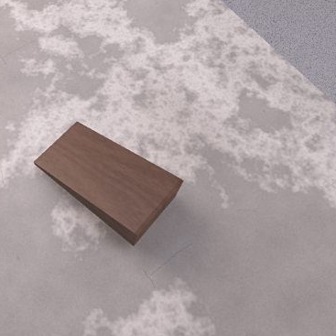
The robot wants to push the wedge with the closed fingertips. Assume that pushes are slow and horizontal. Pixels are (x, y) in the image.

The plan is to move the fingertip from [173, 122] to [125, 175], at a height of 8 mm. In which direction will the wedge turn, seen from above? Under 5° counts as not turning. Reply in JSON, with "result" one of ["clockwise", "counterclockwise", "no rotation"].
{"result": "no rotation"}
